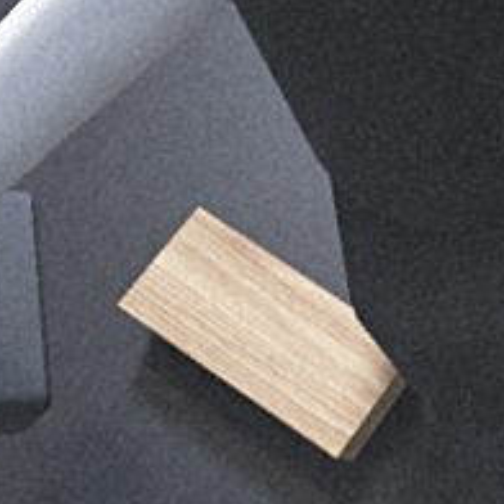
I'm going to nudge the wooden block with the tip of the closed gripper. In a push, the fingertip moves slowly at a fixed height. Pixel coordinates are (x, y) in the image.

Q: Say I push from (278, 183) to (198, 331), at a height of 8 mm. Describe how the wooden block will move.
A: It slides, and turns counterclockwise by about 45° (seen from above).
